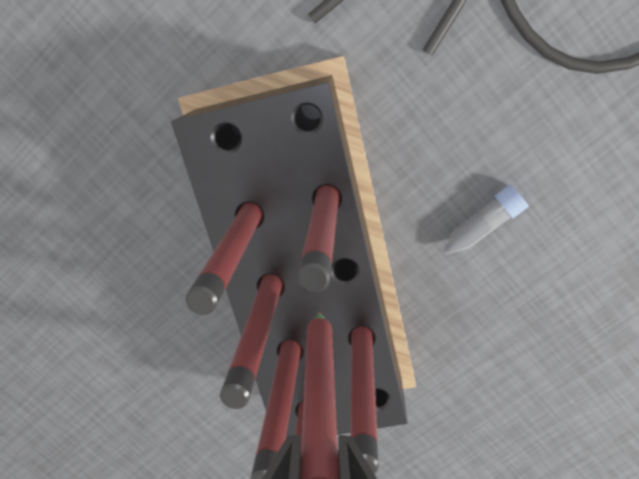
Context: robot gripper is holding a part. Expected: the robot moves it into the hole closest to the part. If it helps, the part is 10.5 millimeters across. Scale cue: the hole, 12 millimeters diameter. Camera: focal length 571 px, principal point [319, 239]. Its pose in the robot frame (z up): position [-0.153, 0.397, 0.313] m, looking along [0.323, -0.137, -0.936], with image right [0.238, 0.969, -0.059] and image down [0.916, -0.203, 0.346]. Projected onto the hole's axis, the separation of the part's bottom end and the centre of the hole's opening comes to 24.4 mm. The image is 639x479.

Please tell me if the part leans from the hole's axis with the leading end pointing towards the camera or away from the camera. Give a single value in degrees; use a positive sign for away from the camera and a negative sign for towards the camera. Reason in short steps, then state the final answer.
If it were straight, the part would be seen about 28° from end-on
It's seen about 23° from end-on
Its tail end leans 28 - 23 = 5° towards the camera, so its leading end points away from the camera
Answer: +5

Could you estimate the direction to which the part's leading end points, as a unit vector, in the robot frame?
[0.07, -0.08, -0.99]

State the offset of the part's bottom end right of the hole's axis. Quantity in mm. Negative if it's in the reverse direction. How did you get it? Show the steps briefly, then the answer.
Leading end at [319, 313], hole at [345, 271]
Gap along the axis ≈ 24.4 mm
Pushed straight in, it lands at [322, 290]
Its miss has a component of 21.0 px left
Scale that way ≈ 2.02 px/mm
Offset = 21.0 / 2.02 = 10.4 mm
Answer: -10.4

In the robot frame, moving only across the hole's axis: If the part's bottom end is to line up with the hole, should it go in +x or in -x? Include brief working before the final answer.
Move right ≈ 10.4 mm, along [0.31, 0.95, 0.00]
Move away from the camera ≈ -11.4 mm, along [0.95, -0.31, 0.00]
x: 10.4 × 0.31 + -11.4 × 0.95 = -7.6 mm
Answer: -x

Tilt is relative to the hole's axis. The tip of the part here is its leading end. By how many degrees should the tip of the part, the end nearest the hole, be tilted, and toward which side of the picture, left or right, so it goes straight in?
3° to the right

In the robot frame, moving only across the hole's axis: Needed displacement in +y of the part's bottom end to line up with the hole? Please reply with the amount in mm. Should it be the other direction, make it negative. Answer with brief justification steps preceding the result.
Move right ≈ 10.4 mm, along [0.31, 0.95, 0.00]
Move away from the camera ≈ -11.4 mm, along [0.95, -0.31, 0.00]
y: 10.4 × 0.95 + -11.4 × -0.31 = 13.4 mm
Answer: +13.4

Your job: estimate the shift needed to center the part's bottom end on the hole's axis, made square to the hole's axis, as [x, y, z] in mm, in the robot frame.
[-7.7, 13.4, 0.0]

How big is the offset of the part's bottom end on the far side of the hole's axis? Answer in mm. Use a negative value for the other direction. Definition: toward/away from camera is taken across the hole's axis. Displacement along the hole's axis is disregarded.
+11.4

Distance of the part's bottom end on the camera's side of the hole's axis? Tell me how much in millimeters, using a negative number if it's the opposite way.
-11.4

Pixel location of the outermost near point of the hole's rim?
[346, 260]

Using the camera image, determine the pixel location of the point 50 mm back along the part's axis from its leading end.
[319, 365]

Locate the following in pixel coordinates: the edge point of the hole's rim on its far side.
[344, 282]

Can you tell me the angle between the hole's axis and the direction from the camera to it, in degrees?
23 deg
